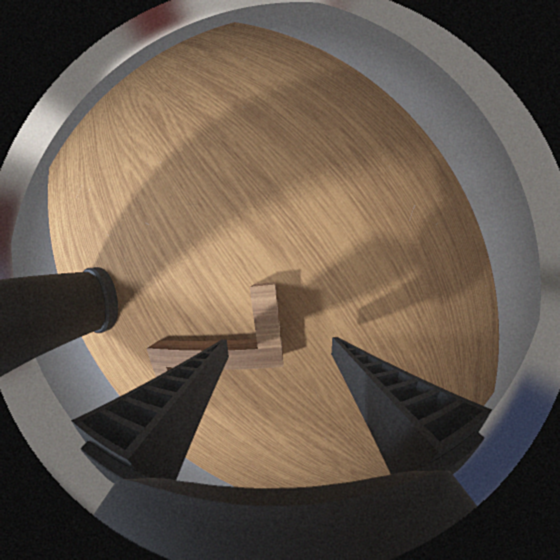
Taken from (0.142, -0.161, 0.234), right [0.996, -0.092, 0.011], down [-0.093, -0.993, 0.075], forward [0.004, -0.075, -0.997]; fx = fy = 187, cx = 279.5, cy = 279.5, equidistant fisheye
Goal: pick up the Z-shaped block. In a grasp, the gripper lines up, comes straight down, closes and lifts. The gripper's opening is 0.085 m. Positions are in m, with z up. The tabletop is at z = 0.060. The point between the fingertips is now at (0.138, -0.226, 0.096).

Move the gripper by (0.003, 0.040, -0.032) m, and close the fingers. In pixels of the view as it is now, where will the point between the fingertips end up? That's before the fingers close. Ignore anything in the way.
(279, 294)

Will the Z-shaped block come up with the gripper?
Yes.

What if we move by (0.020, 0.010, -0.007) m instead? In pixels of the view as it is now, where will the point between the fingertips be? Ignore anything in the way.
(302, 332)

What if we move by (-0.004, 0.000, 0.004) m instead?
(274, 351)
